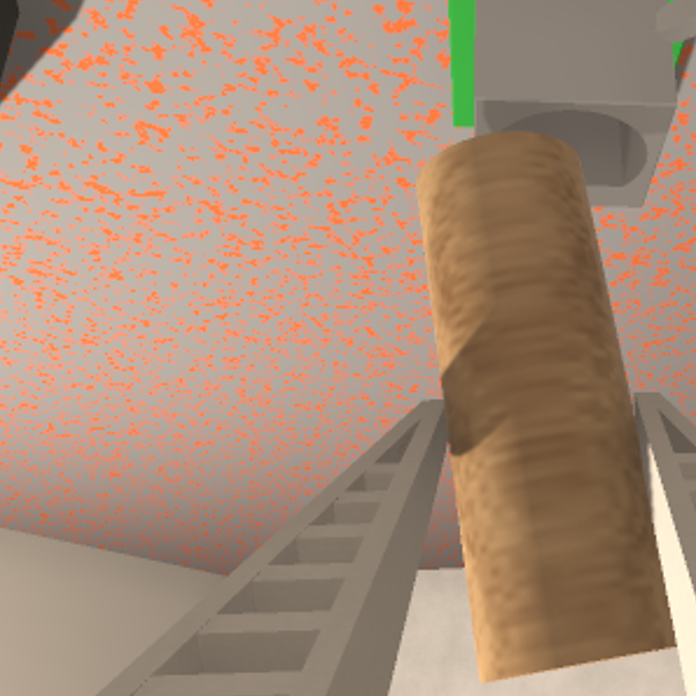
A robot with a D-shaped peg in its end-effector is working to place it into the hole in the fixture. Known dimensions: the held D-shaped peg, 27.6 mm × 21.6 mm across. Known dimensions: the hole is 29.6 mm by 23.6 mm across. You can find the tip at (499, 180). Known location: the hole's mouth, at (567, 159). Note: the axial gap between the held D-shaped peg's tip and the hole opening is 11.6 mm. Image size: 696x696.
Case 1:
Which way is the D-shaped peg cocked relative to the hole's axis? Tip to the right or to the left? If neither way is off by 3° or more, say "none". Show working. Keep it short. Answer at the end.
Tip at (499, 180)
50 mm back along its center line: (550, 476)
If it were straight, that would be at (499, 479)
The difference has a component of 50.9 px to the right
At about 6.95 px/mm, that's 50.9 / 6.95 = 7.3 mm
Its back end leans asin(7.3 / 50) = 8° that way, so its tip points to the left
Final answer: Left
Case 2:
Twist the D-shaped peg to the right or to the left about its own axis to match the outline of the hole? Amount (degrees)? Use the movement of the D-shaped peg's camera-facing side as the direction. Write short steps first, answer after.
Across its tip, its midline runs from (417, 193) to (581, 167)
Matched to the hole, that would run from (416, 189) to (580, 172)
So it's rolled about 6° to the left
Final answer: Right, 6°
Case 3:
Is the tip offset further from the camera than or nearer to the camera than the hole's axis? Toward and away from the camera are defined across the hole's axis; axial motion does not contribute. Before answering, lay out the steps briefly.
Tip at (499, 180), hole at (567, 159)
Gap along the axis ≈ 11.6 mm
Pushed straight in, it lands at (499, 122)
Its miss has a component of 37.6 px nearer to the camera
Scale that way ≈ 3.27 px/mm
Offset = 37.6 / 3.27 = 11.5 mm
Final answer: Nearer
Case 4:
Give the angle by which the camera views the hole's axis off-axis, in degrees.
57°
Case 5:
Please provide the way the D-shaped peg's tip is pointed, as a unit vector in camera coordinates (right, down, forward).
[-0.17, -0.91, 0.37]
